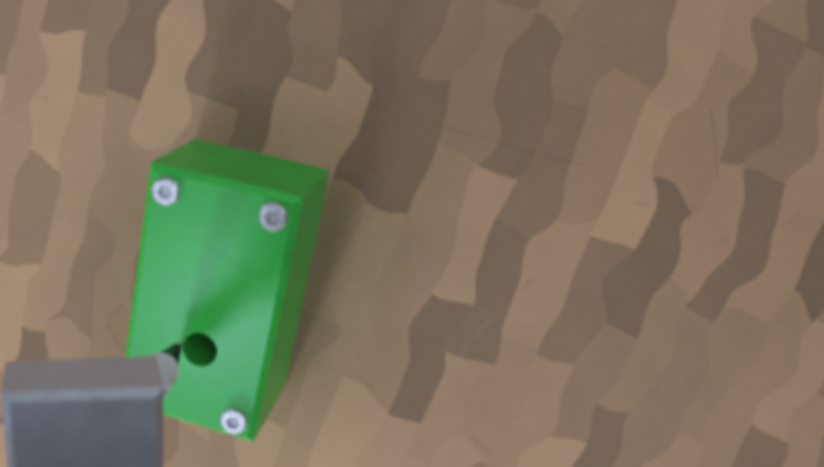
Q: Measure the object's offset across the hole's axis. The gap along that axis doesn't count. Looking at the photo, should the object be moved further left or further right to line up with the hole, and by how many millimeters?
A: Further right, 4.7 mm

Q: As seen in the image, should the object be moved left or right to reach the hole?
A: Right

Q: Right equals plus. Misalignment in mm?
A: -4.7 mm

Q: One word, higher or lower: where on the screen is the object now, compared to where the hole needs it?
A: higher

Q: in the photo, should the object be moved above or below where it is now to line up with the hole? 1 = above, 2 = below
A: 2
